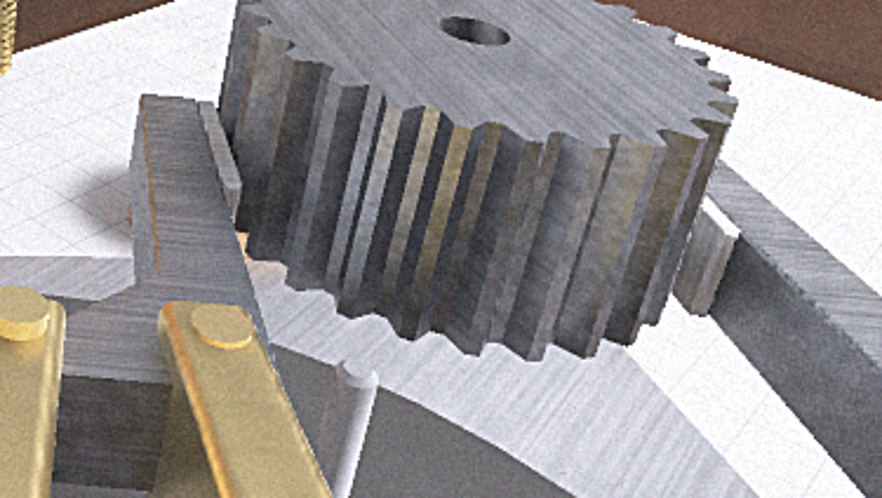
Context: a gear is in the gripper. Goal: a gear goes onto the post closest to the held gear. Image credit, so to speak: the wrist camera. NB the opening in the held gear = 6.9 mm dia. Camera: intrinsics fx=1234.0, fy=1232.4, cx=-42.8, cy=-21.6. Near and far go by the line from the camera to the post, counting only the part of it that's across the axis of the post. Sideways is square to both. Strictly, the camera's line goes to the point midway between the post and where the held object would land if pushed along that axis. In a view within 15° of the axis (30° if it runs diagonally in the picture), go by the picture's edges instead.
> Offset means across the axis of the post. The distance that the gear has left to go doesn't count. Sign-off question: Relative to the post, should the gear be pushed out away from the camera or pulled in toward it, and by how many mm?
Out away from the camera, 6.7 mm
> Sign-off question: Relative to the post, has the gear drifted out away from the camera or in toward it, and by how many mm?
In toward the camera, 6.7 mm
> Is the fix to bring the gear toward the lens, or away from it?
Away from the lens, 6.7 mm.
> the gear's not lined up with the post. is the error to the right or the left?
to the right
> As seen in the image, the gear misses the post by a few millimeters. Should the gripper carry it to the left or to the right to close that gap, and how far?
To the left, 2.7 mm
